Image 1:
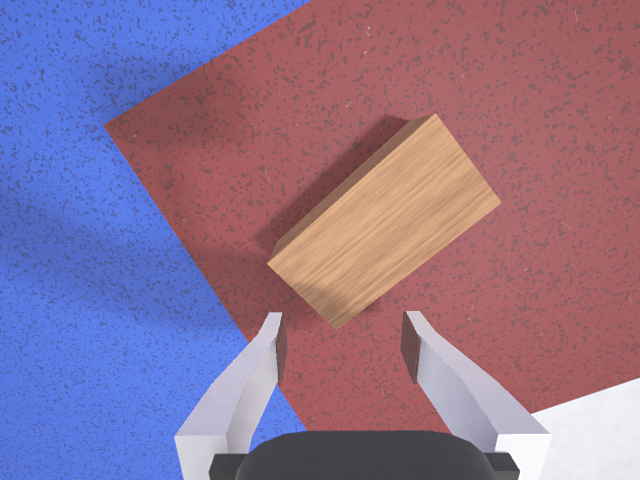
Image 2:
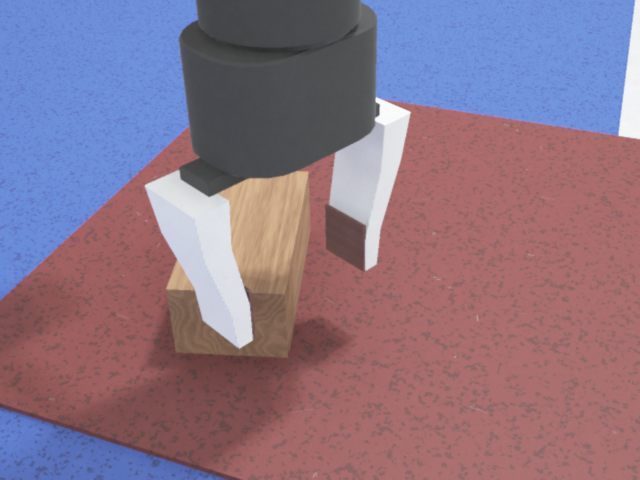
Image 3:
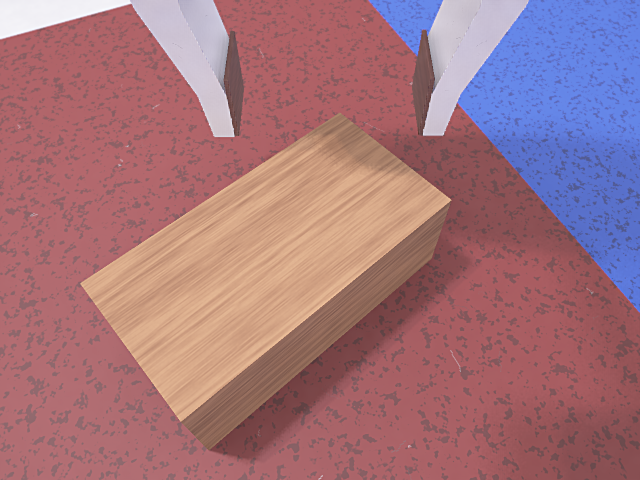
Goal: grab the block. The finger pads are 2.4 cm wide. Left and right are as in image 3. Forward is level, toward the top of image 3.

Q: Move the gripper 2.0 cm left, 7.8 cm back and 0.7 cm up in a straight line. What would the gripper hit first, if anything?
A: Nothing
